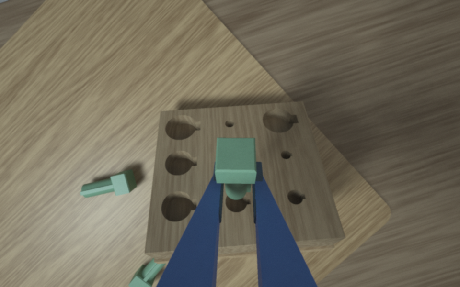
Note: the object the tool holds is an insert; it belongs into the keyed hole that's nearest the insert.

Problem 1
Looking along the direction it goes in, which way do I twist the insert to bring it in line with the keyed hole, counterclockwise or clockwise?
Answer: Twist it 5° counterclockwise.
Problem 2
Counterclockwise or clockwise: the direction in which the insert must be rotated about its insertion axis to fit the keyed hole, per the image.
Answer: counterclockwise
